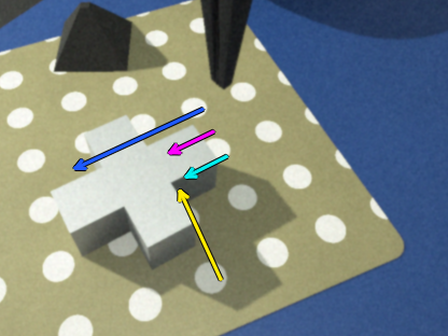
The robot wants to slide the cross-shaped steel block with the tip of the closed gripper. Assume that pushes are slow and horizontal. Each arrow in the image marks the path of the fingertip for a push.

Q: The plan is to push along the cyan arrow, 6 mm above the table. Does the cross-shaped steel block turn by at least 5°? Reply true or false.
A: false
